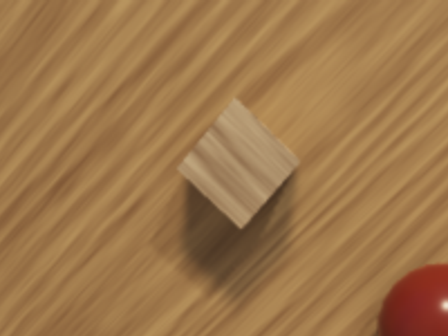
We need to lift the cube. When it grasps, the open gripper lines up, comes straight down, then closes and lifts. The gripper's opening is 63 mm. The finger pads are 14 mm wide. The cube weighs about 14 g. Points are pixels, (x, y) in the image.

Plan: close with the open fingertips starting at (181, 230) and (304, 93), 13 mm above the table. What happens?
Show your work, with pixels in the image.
Way in: clear.
The fingers overlap it by 16 mm from their tips.
Width at the pads: 28 mm
Once gripped, the pads press on it head-on.
Weight: about 14 g
Center of mass: (240, 163), 0 mm horizontally from the middle of where it's gripped
The pads can hold that.
Answer: It's held firmly, and lifts cleanly.
